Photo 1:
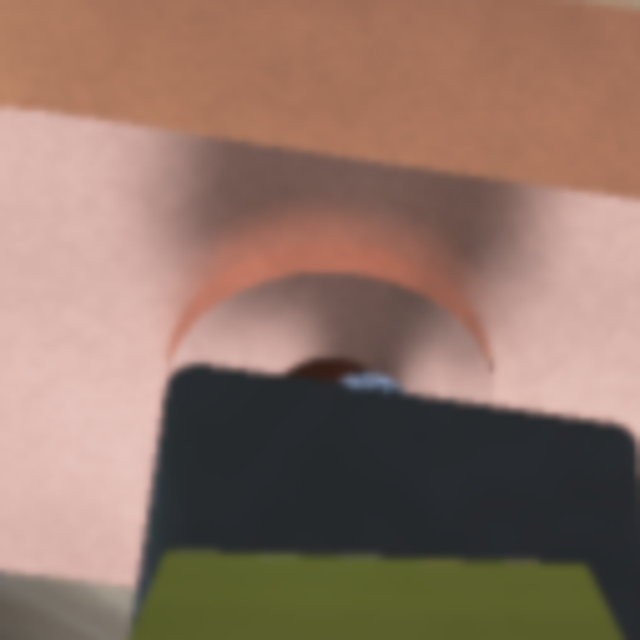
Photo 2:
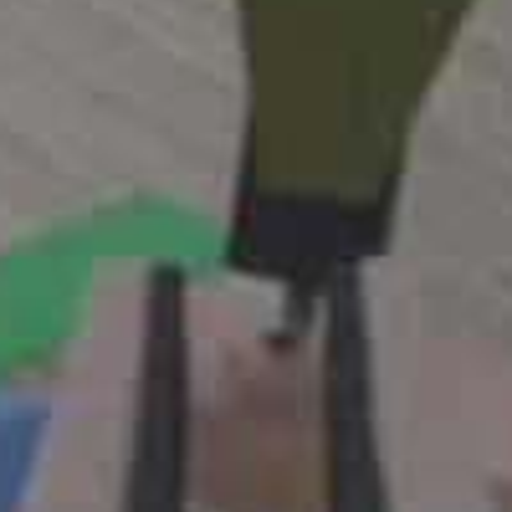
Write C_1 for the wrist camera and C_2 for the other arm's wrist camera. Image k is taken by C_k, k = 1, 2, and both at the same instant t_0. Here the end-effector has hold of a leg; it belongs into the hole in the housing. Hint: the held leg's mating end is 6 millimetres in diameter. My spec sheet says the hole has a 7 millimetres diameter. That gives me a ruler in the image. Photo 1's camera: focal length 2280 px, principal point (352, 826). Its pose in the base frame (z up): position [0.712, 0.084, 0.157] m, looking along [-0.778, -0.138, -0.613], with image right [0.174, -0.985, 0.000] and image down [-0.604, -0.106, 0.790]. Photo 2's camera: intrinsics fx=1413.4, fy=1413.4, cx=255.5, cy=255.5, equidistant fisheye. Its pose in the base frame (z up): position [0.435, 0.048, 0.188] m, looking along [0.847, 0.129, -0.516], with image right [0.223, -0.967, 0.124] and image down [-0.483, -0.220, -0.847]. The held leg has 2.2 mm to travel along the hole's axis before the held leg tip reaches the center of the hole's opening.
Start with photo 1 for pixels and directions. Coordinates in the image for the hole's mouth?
(329, 404)
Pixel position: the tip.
(366, 414)
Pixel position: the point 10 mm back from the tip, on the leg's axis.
(367, 529)
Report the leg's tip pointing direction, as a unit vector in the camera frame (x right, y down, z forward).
[0.00, -0.74, 0.68]
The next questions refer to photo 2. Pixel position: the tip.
(297, 328)
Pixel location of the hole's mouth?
(282, 341)
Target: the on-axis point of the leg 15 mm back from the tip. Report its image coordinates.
(310, 246)
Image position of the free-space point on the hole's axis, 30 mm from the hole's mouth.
(308, 181)
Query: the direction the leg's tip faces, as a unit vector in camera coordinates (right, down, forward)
[-0.13, 0.89, 0.44]
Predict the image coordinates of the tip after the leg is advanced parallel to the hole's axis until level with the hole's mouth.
(295, 339)
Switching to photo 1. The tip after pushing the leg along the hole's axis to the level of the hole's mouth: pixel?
(366, 389)
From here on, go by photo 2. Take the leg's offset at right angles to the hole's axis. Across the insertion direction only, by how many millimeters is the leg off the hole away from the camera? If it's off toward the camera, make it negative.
+1.3 mm
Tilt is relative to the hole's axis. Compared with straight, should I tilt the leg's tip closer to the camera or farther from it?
Farther from the camera.
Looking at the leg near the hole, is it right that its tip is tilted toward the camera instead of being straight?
Yes
